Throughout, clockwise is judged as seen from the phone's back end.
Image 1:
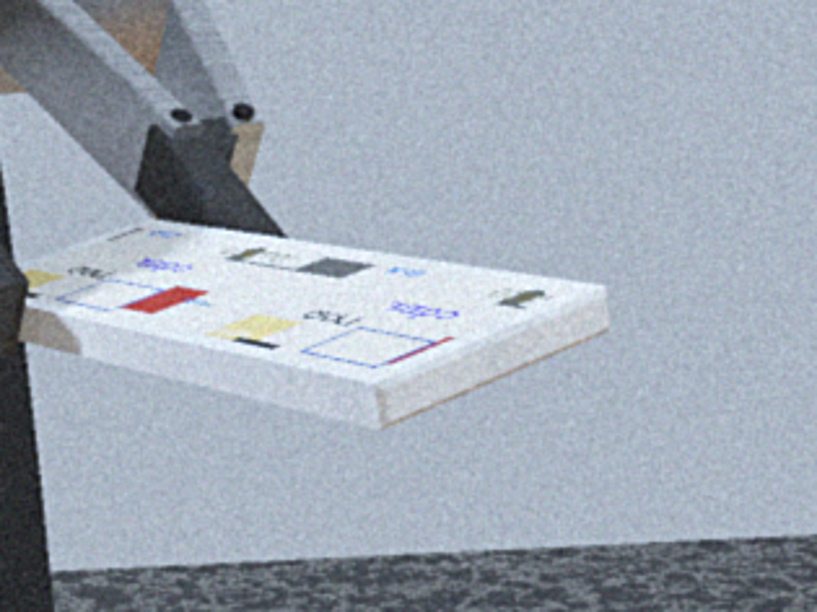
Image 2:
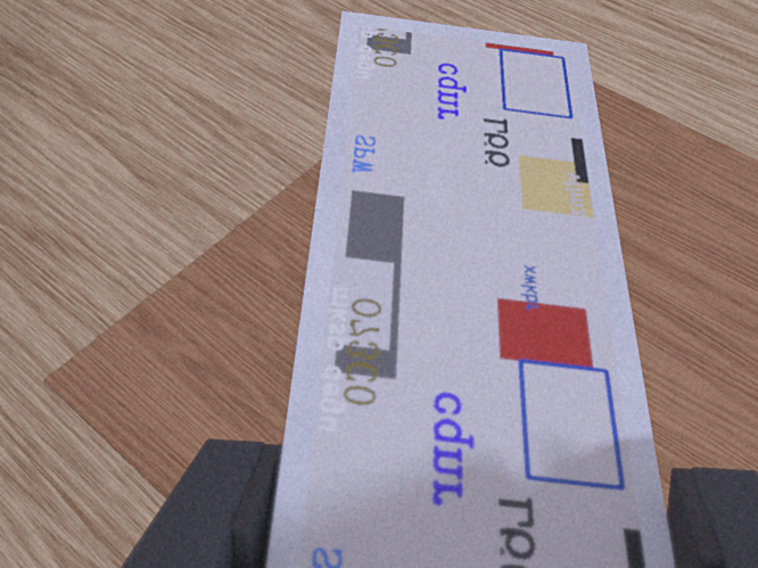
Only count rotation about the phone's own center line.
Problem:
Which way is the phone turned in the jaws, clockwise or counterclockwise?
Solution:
Clockwise

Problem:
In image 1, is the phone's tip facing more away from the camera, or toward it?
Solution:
Toward

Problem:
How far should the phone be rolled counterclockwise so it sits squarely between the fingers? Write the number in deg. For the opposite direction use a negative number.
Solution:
10.2
